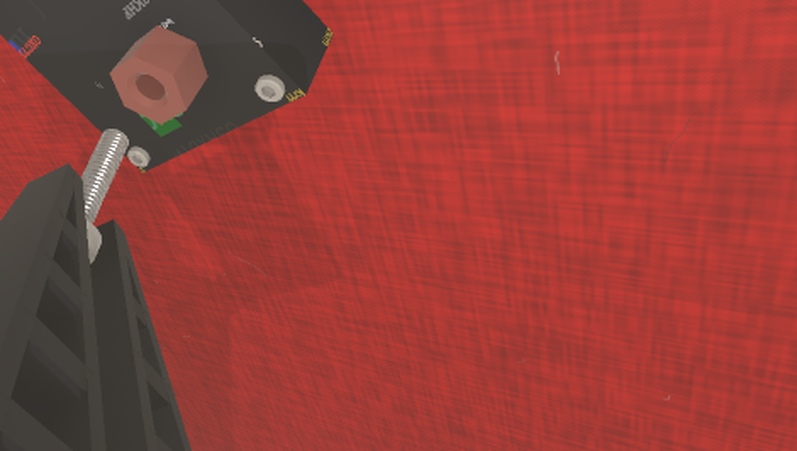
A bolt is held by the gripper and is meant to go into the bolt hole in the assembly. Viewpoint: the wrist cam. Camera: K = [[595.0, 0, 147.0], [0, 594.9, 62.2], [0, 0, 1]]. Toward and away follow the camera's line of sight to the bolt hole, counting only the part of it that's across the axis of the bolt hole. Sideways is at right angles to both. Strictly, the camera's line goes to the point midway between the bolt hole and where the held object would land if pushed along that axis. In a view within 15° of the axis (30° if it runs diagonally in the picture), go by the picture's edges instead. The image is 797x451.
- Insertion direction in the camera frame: [0.46, -0.59, 0.67]

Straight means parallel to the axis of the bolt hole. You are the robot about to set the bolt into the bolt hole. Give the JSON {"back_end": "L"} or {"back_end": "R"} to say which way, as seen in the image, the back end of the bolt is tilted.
{"back_end": "R"}

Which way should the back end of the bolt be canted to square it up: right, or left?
It should be canted left.
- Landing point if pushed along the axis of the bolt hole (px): x=148, y=93
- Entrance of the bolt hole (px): x=147, y=91
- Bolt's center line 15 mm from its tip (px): x=89, y=195
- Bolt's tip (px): x=116, y=138
